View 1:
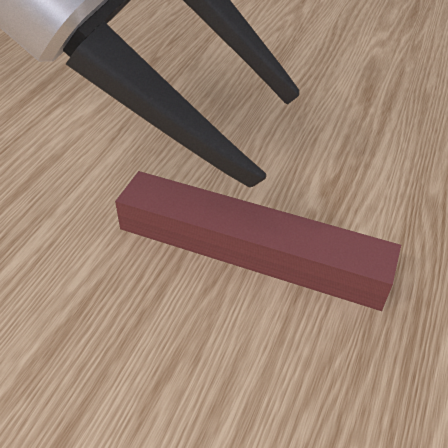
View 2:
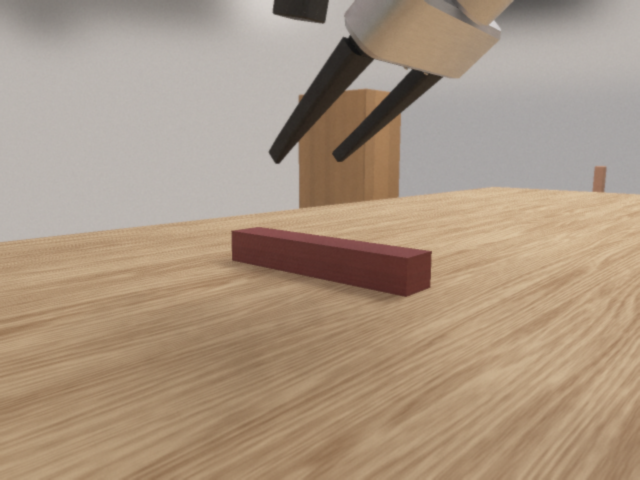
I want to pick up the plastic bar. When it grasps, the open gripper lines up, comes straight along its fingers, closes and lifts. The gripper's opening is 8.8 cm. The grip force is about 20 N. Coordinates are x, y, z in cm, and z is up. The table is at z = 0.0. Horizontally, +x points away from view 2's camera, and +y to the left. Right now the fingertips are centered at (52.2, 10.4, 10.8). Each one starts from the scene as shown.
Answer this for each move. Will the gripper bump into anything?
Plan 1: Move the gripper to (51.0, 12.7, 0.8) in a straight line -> Yes.
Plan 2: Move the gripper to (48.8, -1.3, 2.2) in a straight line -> Yes.
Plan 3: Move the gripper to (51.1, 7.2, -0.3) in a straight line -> Yes.
